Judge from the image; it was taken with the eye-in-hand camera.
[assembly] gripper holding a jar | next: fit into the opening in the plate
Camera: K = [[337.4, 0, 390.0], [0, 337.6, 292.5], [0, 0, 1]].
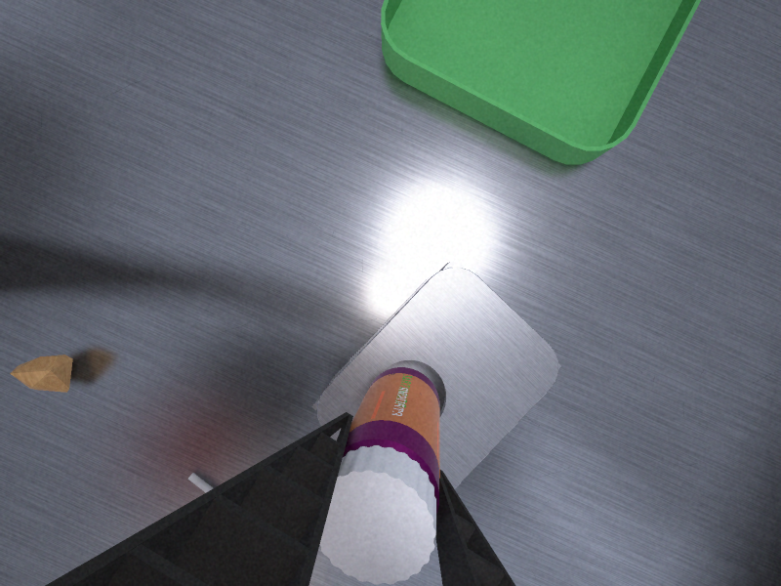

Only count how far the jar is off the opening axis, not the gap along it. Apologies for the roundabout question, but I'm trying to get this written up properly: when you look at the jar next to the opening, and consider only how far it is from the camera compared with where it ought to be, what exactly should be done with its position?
Move it farther from the camera
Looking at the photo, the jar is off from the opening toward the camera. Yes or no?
Yes
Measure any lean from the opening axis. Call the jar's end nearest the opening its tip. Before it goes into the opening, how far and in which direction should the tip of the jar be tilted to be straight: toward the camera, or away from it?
6° away from the camera
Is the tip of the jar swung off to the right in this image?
Yes.
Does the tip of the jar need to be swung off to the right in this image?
No.
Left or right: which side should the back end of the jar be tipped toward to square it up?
Right
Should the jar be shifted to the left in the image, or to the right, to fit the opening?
It should be shifted to the right.
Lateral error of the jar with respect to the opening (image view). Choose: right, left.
Left
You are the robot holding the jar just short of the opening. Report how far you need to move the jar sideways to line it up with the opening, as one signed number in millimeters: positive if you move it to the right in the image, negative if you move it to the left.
+4 mm
